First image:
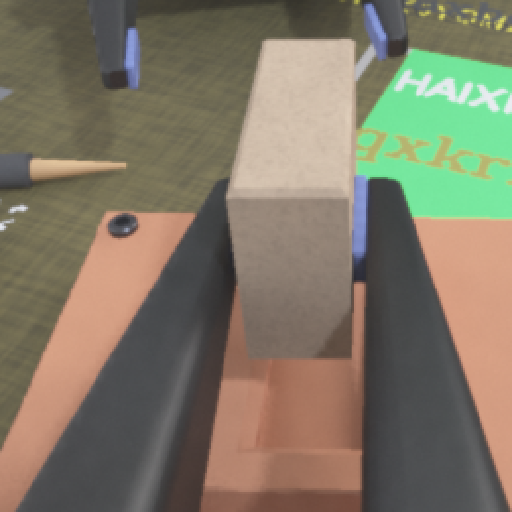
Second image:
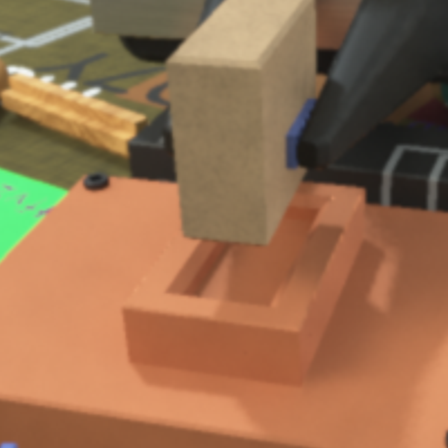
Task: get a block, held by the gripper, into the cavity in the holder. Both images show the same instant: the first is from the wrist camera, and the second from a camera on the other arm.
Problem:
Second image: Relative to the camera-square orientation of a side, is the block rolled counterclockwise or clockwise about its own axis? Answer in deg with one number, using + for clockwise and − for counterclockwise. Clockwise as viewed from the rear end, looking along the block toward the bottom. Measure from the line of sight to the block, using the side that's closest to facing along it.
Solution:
+17
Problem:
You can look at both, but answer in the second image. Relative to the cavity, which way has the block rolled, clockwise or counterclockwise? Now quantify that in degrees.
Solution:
1° counterclockwise
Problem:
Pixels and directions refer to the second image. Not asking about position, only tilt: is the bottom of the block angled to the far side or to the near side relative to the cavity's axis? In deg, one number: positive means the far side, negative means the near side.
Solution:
+1
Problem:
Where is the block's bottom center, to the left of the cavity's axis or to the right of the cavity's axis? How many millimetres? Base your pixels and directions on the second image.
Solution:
0 mm
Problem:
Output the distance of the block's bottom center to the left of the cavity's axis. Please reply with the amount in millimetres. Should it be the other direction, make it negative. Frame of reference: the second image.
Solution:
0
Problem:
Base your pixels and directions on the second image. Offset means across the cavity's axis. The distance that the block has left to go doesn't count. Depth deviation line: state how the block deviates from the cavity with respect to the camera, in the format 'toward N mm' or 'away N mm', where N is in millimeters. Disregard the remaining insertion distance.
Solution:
toward 4 mm
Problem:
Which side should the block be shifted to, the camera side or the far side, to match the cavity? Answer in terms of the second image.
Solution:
The far side, 4 mm.
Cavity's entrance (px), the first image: (320, 331)
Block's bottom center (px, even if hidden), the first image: (309, 266)
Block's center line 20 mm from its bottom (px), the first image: (303, 166)
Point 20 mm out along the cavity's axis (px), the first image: (314, 242)
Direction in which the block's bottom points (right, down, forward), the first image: [0.00, 0.84, 0.54]
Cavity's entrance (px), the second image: (255, 241)
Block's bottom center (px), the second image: (254, 194)
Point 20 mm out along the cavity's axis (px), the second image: (250, 141)
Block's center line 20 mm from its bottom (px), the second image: (249, 86)
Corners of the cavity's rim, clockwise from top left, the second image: (244, 191), (320, 200), (267, 299), (179, 288)
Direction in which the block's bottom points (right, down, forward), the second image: [0.01, 0.82, 0.57]
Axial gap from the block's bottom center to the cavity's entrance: 11 mm
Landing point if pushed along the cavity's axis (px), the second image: (257, 250)
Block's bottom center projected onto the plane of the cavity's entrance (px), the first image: (313, 314)
